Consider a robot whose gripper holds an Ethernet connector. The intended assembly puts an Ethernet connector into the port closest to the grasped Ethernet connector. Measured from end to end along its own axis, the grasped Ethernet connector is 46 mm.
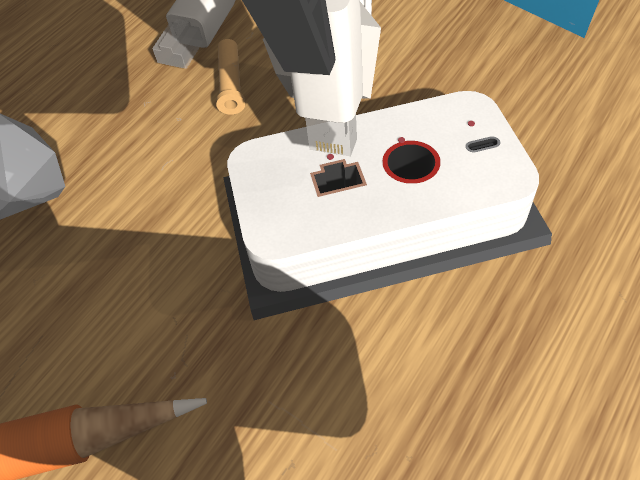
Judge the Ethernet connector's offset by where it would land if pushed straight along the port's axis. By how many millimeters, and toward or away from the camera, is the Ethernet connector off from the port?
4.8 mm away from the camera.
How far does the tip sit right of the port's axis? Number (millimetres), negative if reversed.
-0.6
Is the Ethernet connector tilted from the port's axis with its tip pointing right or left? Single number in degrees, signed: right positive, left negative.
0.3
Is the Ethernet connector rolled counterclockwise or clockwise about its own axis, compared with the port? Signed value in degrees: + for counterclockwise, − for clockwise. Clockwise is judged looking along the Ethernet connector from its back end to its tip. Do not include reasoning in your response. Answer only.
-30.9
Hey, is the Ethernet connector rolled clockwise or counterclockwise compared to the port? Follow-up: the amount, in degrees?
Clockwise, 30.9°
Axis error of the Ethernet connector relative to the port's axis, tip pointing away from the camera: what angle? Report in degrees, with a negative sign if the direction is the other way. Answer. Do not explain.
-1.0
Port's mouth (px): [338, 179]
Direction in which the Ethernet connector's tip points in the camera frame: [0.08, 0.59, 0.80]
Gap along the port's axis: 8.7 mm
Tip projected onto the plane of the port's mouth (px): [335, 166]
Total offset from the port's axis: 4.8 mm
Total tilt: 1.1°
